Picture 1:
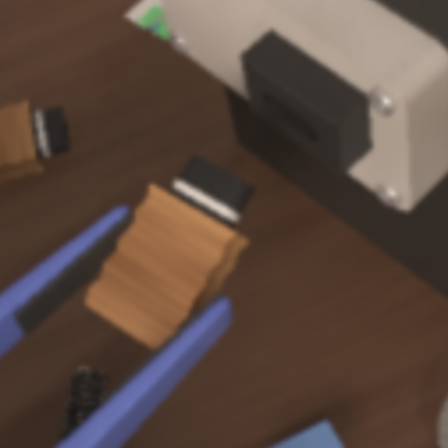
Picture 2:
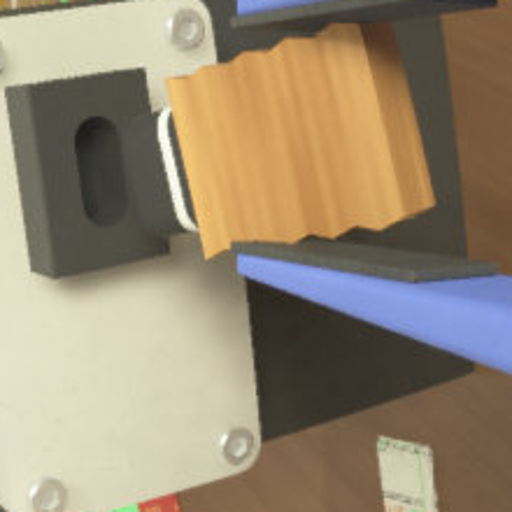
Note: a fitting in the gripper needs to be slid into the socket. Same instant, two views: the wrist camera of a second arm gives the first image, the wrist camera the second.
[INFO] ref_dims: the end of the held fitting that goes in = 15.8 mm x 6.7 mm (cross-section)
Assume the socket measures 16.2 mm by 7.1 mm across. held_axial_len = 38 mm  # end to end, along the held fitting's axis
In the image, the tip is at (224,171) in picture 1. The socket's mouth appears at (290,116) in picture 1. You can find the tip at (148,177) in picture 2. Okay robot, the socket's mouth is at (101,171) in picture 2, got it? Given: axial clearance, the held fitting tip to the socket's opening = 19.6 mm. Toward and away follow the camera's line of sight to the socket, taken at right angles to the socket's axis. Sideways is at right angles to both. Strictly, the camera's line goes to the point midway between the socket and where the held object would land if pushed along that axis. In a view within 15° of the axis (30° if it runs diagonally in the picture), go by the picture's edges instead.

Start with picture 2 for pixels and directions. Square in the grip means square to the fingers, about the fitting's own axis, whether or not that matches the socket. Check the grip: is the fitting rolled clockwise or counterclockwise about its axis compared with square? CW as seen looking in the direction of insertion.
Counterclockwise
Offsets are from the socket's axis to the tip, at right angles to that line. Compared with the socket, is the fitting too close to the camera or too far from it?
Too close
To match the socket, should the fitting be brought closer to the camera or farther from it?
Farther
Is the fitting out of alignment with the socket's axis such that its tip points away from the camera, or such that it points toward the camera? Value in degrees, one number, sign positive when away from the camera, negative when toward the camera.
-19.3
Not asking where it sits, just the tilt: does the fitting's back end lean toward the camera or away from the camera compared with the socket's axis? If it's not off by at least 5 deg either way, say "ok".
Away
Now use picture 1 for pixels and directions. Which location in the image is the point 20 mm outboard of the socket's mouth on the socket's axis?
(223,176)
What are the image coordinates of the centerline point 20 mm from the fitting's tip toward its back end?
(174,255)
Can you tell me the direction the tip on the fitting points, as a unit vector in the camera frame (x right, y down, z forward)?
[0.49, -0.84, 0.23]
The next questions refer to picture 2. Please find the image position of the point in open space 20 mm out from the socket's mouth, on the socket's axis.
(162,177)
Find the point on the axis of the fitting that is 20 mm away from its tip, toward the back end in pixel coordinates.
(269,148)
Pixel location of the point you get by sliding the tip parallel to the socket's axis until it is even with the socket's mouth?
(89,172)
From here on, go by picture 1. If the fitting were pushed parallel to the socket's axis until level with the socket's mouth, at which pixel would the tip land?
(290,112)
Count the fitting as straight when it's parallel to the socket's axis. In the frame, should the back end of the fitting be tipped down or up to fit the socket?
up
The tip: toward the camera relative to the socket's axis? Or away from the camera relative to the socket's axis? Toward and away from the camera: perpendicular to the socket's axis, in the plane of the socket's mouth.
Toward
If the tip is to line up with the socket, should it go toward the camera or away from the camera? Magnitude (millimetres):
1.7 mm away
